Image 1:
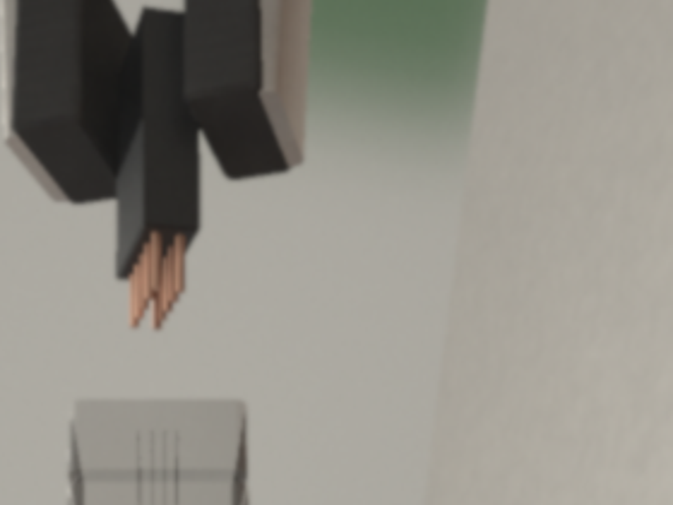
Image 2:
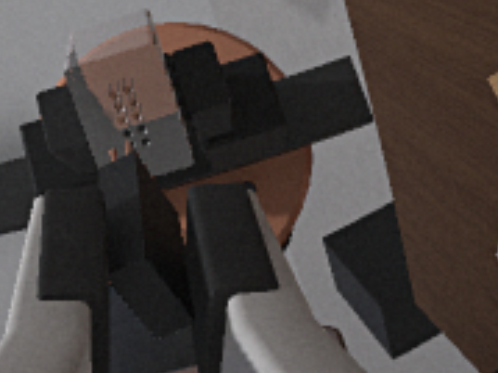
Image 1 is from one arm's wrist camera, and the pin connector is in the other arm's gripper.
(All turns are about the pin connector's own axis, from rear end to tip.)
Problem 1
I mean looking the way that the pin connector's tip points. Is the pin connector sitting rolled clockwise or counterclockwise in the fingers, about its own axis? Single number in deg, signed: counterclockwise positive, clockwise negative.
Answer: +31
